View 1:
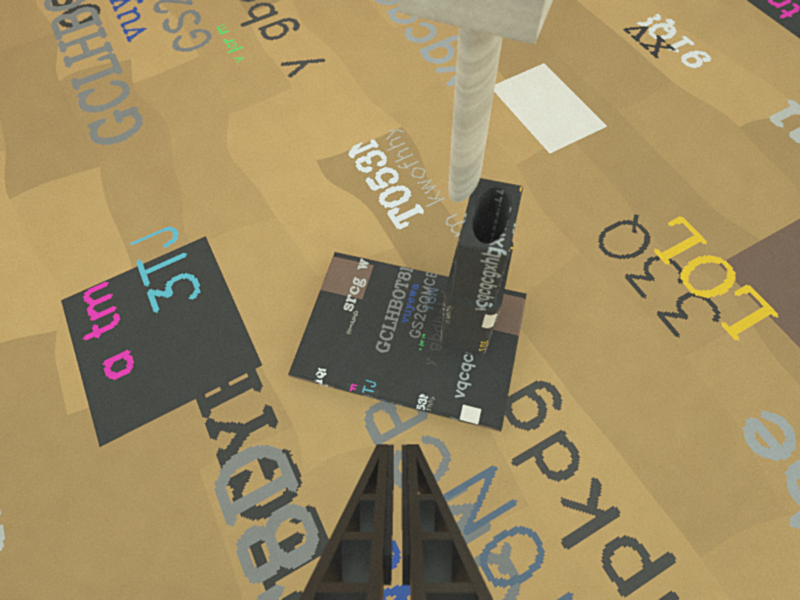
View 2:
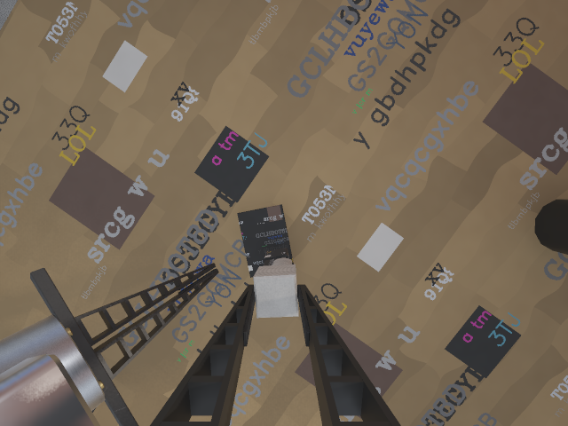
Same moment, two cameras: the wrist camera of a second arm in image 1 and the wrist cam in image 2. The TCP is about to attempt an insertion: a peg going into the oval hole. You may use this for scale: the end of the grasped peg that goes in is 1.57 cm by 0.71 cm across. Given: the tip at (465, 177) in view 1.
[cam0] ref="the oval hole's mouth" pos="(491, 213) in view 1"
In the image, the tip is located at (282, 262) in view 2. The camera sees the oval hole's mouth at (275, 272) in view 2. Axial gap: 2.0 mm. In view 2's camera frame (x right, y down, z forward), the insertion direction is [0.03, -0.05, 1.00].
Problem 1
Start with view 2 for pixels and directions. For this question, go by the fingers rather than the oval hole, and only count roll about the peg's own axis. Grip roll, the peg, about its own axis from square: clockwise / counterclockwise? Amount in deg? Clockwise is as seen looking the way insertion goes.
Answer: counterclockwise, 4°
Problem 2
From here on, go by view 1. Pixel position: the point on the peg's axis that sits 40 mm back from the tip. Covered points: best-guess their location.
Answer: (480, 40)
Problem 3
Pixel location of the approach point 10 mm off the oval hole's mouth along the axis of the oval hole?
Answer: (496, 187)
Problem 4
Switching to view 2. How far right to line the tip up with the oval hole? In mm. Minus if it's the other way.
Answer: -6.1
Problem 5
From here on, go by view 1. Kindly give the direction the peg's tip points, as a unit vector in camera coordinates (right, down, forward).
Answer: [0.05, 0.40, 0.92]
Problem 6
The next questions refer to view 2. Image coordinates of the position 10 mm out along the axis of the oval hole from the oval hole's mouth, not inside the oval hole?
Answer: (275, 276)
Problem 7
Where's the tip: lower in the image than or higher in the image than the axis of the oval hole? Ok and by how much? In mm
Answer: higher, 9.8 mm
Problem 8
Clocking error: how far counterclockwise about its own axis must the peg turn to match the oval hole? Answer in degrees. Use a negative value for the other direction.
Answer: 7
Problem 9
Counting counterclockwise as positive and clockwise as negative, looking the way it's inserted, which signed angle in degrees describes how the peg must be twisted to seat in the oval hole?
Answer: 7°
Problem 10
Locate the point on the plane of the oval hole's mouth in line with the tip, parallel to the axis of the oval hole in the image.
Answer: (282, 261)
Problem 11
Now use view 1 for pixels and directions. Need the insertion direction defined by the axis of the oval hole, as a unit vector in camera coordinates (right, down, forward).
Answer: [0.04, 0.44, 0.90]
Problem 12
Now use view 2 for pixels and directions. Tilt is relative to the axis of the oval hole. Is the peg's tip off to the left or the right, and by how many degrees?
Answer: The right, 3°
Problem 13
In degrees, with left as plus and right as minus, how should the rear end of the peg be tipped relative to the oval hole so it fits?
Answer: -3°
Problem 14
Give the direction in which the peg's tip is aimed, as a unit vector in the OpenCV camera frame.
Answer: [0.07, -0.06, 1.00]
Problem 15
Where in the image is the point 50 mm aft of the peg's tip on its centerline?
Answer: (278, 282)
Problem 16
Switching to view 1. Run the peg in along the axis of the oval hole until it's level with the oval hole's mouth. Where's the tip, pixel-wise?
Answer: (464, 182)
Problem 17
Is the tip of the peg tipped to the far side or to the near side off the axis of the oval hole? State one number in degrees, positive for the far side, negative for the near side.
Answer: 3
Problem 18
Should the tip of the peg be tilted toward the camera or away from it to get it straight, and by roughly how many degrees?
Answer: Toward the camera, 3°
